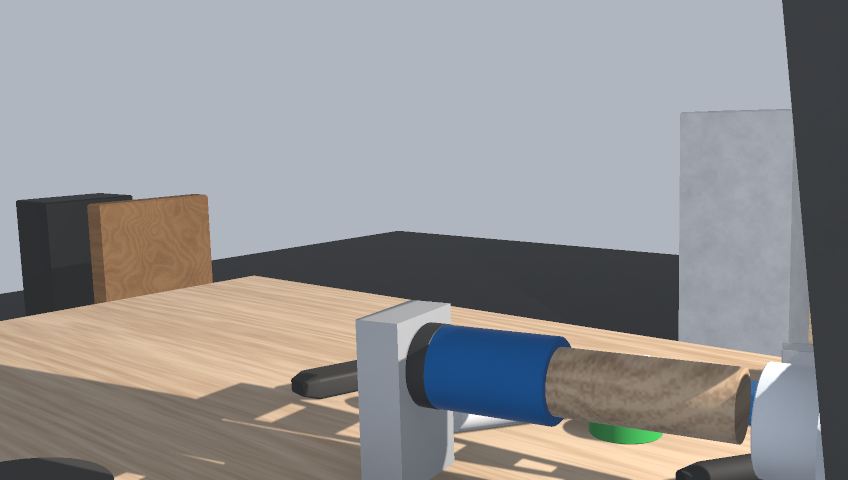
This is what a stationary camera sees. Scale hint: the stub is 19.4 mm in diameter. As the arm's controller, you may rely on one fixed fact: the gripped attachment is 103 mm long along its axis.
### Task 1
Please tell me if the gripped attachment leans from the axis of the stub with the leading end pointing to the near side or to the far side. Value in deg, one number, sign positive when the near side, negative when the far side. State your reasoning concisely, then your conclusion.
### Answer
If it were straight, the gripped attachment would be seen about 80° from end-on
It's seen about 77° from end-on
Its back end leans 80 - 77 = 3° to the near side, so its leading end points to the far side
Answer: -3
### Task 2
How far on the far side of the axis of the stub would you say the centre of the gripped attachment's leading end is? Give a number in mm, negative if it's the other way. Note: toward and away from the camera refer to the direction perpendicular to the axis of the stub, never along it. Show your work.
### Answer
Leading end at (765, 419), stub at (743, 405)
Gap along the axis ≈ 5.3 mm
Pushed straight on, it lands at (743, 416)
Its miss has a component of 1.0 px to the far side
Scale that way ≈ 0.8 px/mm
Offset = 1.0 / 0.8 = 1.2 mm
Answer: 1.2
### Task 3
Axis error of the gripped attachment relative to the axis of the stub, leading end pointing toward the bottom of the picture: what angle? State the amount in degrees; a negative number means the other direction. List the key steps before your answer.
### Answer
Leading end at (765, 419)
10 mm back along its center line: (808, 426)
If it were straight, that would be at (808, 425)
The difference has a component of 0.6 px toward the bottom of the picture
At about 4.16 px/mm, that's 0.6 / 4.16 = 0.1 mm
Its back end leans asin(0.1 / 10) = 1° that way, so its leading end points toward the top of the picture
Answer: -1
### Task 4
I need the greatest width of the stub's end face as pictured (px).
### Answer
78
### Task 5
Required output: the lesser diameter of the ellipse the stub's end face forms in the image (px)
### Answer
16
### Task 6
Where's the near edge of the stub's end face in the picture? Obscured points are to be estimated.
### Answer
(735, 404)
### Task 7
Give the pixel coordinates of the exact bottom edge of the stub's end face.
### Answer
(739, 444)
